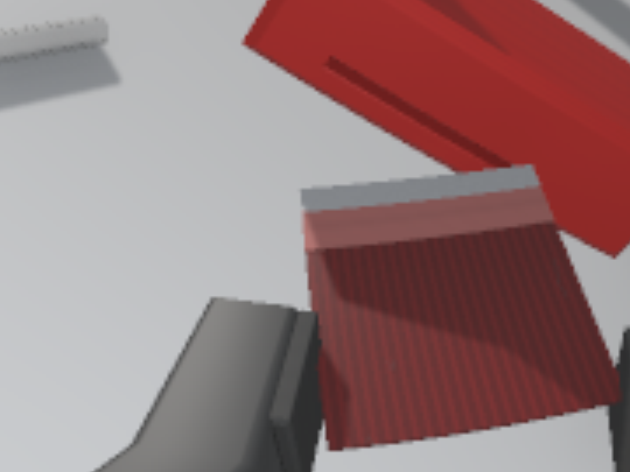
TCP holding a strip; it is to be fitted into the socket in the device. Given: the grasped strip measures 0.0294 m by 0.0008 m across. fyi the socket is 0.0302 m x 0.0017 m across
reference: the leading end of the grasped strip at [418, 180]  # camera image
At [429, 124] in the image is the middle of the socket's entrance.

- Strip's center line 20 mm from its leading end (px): [449, 306]
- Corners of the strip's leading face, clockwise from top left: [303, 188], [528, 164], [527, 169], [304, 193]
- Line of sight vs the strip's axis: 45°
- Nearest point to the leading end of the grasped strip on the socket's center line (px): [426, 148]
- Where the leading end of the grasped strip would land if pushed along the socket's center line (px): [421, 155]
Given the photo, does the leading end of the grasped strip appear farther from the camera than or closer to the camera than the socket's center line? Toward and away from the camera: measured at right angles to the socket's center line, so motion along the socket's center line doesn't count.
Farther
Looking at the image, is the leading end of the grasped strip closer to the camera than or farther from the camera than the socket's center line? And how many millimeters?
5.0 mm farther
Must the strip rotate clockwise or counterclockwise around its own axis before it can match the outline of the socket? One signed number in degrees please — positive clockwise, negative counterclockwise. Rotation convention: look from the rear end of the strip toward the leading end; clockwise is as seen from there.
32
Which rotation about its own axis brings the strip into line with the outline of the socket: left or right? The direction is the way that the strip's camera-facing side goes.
Right
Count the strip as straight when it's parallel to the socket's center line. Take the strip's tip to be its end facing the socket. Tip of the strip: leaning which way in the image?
Left
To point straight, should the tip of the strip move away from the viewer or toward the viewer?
away
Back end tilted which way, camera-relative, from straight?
Away from the camera.
